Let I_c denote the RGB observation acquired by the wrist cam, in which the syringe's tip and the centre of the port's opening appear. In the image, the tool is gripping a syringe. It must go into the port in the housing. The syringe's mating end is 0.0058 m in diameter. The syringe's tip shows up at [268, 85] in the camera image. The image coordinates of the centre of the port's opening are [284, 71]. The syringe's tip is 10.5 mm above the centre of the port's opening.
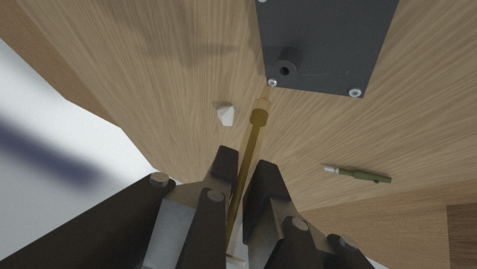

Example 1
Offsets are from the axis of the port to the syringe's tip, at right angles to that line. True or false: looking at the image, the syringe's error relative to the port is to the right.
False
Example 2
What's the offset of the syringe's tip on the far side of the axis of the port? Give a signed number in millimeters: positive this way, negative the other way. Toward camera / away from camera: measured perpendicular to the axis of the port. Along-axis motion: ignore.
+6.3
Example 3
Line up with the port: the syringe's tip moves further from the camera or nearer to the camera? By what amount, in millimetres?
nearer, 6.3 mm
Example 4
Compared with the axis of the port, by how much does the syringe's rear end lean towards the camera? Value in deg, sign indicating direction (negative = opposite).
-2
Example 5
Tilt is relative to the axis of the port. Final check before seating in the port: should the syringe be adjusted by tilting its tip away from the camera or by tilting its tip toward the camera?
It should be adjusted by tilting its tip 2° away from the camera.
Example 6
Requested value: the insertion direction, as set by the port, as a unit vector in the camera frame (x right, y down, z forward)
[0.42, -0.78, 0.46]
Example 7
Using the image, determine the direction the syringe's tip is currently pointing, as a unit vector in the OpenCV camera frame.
[0.28, -0.86, 0.43]
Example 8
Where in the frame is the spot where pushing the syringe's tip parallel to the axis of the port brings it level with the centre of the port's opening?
[273, 74]
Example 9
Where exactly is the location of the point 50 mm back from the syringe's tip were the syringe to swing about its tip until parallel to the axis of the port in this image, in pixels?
[232, 153]
